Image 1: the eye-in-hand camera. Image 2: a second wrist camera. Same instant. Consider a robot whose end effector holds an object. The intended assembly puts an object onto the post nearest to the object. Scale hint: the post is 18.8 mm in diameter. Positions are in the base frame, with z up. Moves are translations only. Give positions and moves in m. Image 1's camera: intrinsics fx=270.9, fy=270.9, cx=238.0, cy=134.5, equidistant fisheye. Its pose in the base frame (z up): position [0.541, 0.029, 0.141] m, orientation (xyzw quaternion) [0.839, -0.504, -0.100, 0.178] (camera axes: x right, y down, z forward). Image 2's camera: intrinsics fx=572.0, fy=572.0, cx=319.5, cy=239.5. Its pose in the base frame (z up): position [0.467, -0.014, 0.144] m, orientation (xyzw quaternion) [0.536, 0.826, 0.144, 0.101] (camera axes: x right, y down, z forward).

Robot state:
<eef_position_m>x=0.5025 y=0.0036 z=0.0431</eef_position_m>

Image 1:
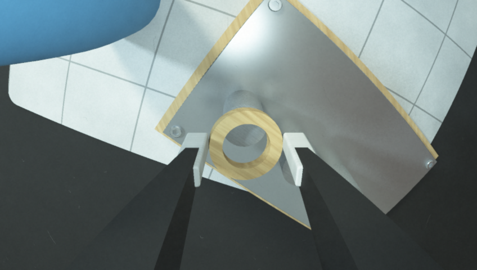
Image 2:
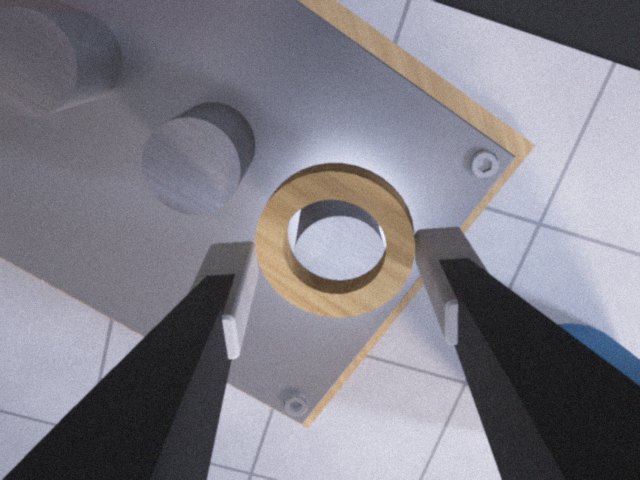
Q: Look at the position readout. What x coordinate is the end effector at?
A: 0.5025
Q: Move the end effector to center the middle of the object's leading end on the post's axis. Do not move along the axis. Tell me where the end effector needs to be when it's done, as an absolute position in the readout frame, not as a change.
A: x=0.5078 y=0.0066 z=0.0431
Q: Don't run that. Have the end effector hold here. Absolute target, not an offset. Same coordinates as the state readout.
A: x=0.5025 y=0.0036 z=0.0431
